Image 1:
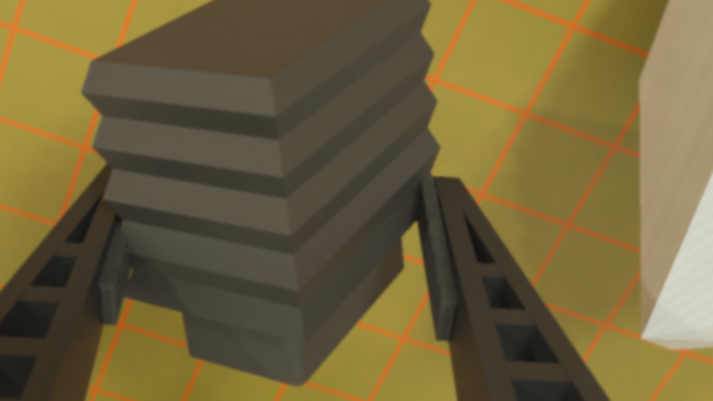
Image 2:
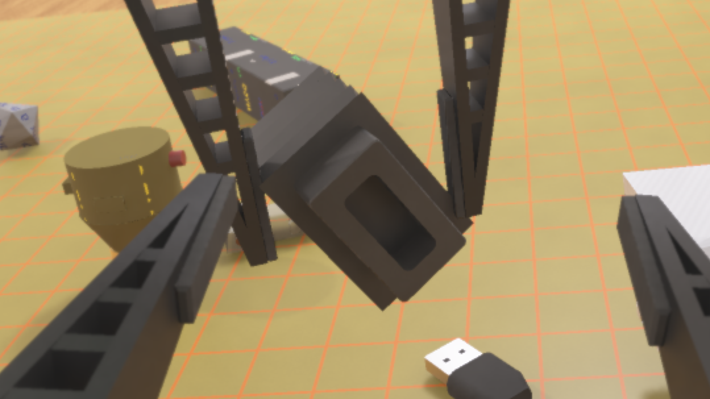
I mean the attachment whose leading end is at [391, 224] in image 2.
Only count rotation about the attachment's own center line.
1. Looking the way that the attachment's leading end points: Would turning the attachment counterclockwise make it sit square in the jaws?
Yes
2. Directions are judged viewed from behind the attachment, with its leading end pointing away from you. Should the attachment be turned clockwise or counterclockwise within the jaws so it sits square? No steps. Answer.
Counterclockwise
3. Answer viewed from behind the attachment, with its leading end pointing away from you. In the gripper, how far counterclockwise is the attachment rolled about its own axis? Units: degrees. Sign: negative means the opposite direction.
-30
